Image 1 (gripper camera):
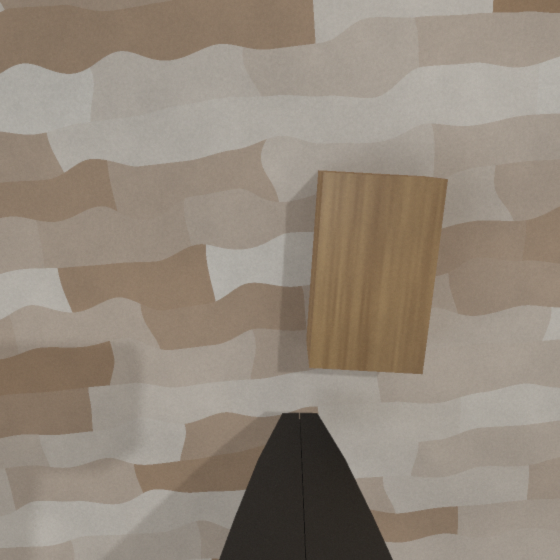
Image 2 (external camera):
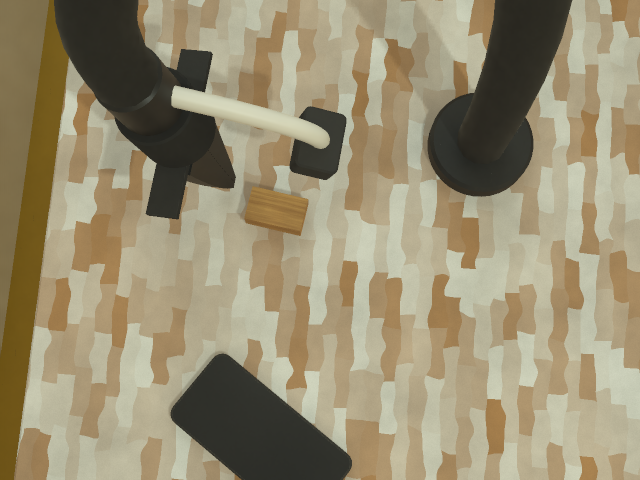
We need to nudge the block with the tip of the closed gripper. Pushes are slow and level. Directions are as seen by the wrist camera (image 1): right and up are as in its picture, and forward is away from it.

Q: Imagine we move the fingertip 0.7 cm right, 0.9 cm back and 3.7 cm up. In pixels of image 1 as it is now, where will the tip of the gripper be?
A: (328, 299)

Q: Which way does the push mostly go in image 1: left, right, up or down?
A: up

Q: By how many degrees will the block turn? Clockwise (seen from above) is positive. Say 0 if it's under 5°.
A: 11
